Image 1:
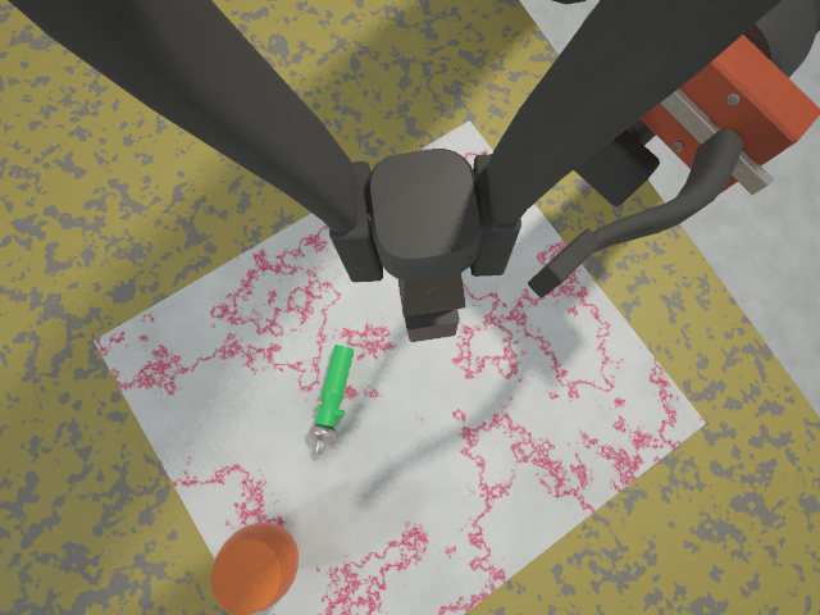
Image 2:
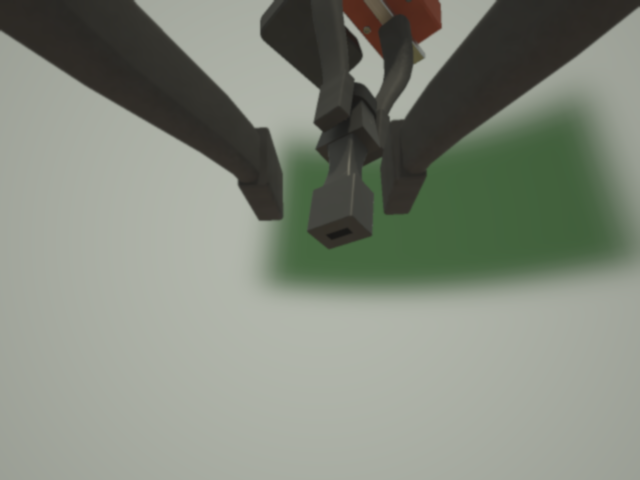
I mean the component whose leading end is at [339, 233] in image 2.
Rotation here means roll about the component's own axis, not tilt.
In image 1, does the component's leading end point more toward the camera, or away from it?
Away

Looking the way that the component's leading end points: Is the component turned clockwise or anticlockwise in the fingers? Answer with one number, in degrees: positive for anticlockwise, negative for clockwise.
6
